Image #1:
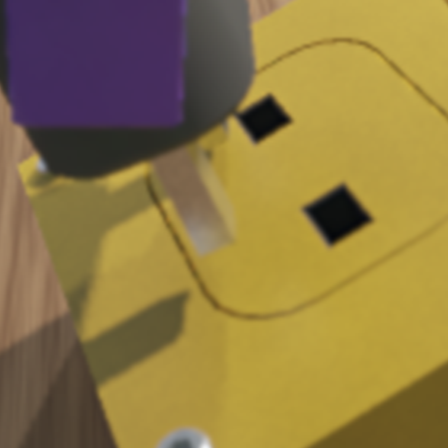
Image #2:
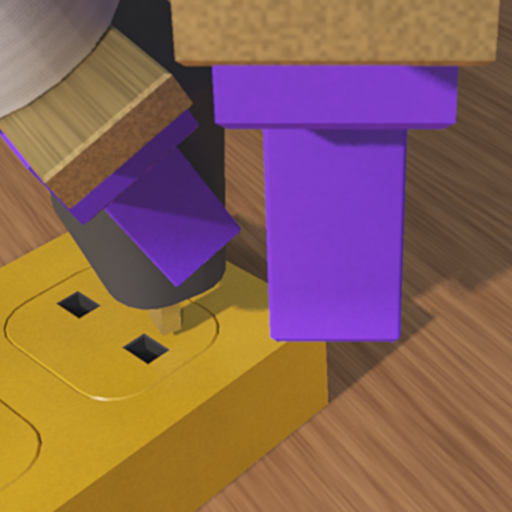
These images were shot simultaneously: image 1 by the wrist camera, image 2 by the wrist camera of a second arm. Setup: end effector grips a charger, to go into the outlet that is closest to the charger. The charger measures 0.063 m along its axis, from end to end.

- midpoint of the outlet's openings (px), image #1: [297, 162]
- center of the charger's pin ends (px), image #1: [217, 182]
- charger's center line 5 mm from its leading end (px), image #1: [198, 146]
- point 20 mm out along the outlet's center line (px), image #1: [225, 30]
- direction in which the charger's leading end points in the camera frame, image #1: [0.45, 0.86, 0.26]
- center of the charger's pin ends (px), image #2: [141, 289]
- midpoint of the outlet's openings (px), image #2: [111, 325]
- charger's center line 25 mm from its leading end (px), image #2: [133, 198]
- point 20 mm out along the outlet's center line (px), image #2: [95, 246]
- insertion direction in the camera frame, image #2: [0.03, 0.82, 0.57]
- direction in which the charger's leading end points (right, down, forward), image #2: [-0.06, 0.73, 0.68]
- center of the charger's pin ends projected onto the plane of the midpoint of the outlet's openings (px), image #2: [144, 304]
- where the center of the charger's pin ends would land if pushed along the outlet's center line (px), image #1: [230, 205]
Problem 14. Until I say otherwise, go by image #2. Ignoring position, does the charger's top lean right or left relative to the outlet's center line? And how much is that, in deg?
3° right
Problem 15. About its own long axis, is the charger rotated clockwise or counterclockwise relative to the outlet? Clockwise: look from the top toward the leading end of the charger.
clockwise
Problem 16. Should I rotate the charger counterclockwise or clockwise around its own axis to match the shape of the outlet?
counterclockwise
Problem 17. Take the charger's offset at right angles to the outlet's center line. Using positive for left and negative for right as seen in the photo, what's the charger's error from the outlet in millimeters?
-7.4 mm
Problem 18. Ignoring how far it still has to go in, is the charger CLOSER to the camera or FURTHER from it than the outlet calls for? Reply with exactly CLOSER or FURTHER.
FURTHER
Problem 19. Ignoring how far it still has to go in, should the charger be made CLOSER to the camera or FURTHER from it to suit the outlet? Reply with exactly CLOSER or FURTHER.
CLOSER
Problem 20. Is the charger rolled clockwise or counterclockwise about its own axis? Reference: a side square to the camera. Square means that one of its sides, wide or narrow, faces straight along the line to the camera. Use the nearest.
counterclockwise
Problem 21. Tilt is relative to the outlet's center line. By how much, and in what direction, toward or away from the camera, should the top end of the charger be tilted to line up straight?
9° away from the camera
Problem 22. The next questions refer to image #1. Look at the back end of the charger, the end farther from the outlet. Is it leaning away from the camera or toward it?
Away
